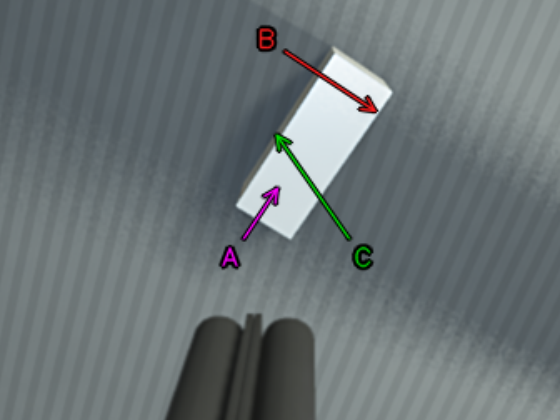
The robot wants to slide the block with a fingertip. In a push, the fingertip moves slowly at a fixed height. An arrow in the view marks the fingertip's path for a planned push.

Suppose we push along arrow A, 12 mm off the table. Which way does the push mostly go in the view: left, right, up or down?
up

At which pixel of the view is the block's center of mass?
(311, 141)

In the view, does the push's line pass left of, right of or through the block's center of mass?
Through it

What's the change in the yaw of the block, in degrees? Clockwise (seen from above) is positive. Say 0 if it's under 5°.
0
